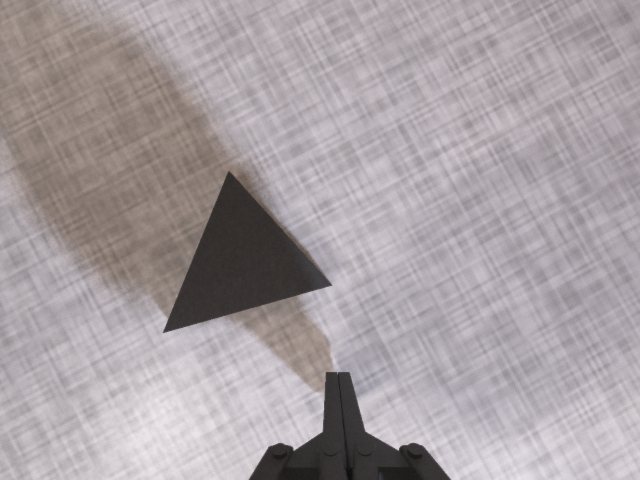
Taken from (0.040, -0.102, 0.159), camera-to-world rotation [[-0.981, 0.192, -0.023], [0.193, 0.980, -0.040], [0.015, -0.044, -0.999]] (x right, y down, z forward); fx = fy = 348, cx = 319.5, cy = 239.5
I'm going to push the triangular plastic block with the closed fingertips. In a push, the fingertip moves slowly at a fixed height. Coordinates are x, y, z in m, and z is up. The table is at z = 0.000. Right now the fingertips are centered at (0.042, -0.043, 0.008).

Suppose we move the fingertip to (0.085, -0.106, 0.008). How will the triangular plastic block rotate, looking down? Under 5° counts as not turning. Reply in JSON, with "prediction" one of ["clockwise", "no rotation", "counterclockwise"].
{"prediction": "clockwise"}
